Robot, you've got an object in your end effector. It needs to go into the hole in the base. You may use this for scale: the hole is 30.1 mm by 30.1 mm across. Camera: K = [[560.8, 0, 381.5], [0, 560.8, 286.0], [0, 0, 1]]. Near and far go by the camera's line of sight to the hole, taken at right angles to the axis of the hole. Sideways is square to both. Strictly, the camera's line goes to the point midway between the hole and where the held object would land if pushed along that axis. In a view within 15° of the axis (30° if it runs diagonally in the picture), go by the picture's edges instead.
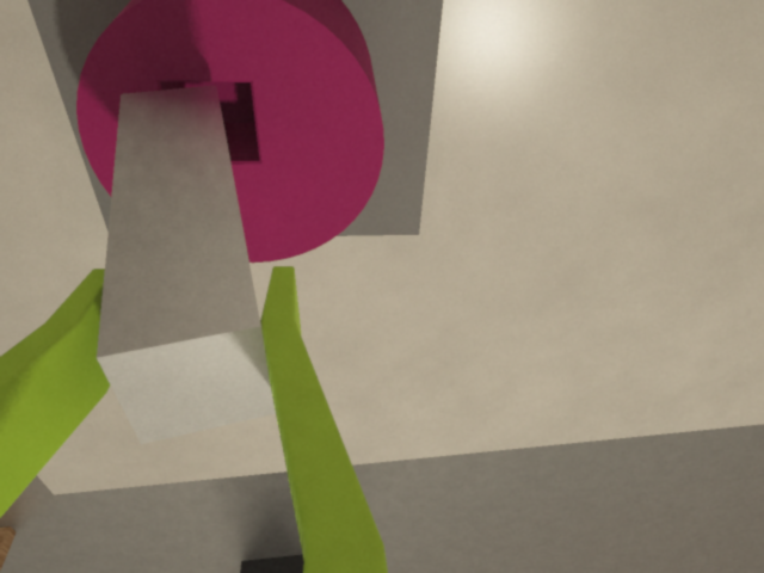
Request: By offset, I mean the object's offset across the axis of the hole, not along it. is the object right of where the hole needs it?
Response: no
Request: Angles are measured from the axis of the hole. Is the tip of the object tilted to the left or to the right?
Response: The tip is tilted to the left.
